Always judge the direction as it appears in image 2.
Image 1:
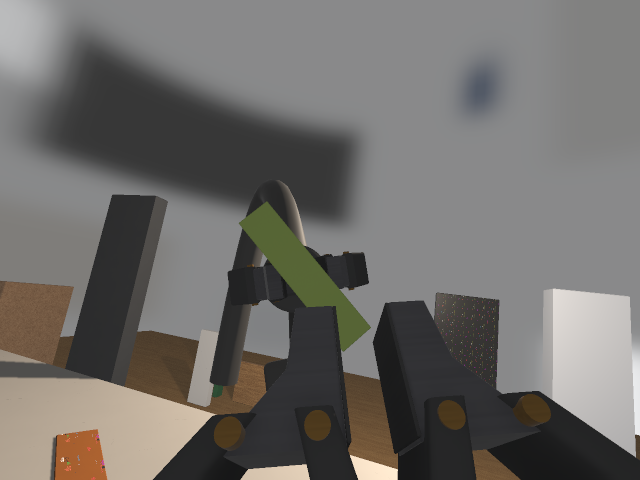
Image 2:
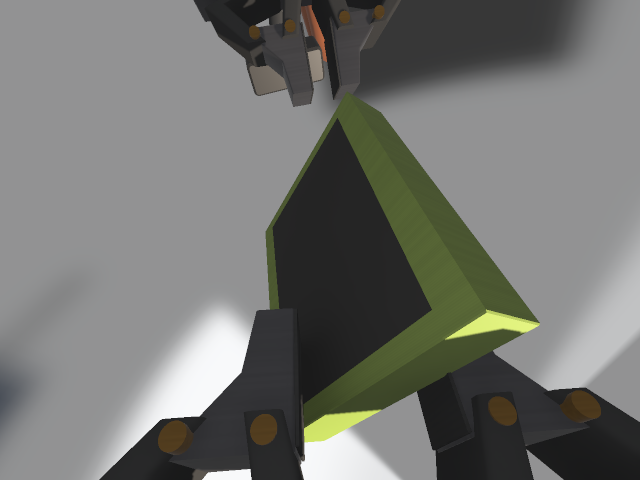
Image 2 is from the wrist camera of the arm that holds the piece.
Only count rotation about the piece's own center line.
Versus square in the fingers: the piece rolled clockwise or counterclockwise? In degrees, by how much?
Clockwise, 31.0°
